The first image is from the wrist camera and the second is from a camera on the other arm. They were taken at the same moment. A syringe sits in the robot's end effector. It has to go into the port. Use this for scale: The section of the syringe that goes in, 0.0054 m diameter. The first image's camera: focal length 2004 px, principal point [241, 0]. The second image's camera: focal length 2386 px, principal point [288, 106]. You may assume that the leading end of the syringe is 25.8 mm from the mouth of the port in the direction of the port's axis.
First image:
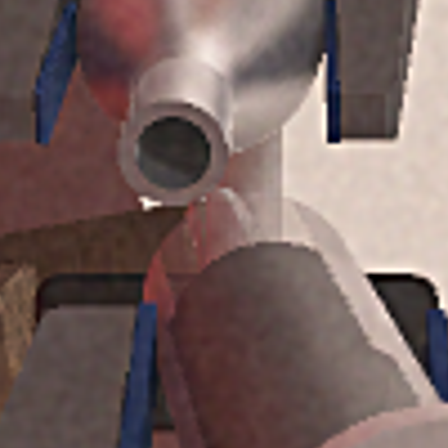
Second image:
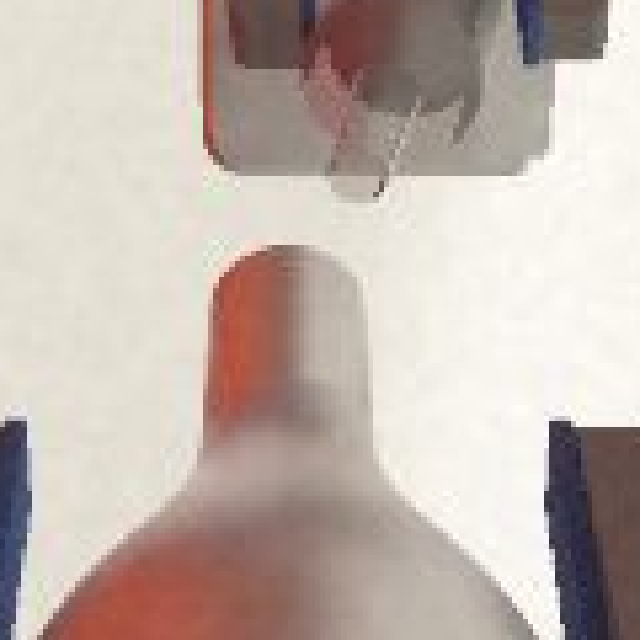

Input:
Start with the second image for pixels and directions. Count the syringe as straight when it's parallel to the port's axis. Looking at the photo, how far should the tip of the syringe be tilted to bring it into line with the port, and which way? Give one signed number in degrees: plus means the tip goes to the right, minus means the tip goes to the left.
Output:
10°
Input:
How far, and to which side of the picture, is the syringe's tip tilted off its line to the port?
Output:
10° to the left
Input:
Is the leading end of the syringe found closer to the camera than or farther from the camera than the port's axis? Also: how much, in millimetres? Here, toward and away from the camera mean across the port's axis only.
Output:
Farther, 3.2 mm
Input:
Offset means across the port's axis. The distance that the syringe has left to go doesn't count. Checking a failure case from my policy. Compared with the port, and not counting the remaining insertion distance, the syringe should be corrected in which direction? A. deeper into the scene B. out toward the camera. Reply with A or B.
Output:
B
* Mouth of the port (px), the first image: [172, 153]
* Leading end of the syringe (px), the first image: [215, 214]
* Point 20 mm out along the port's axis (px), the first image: [156, 227]
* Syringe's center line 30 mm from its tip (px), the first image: [283, 371]
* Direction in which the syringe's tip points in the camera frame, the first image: [-0.15, -0.21, 0.97]
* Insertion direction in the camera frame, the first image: [0.03, -0.21, 0.98]
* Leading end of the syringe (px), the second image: [356, 175]
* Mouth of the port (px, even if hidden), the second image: [287, 315]
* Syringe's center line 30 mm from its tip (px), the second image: [412, 20]
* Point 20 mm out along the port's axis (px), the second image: [287, 173]
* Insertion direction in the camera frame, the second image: [0.00, 0.41, -0.91]
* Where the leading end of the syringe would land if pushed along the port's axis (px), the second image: [368, 358]
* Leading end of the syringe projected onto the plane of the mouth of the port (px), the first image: [228, 120]
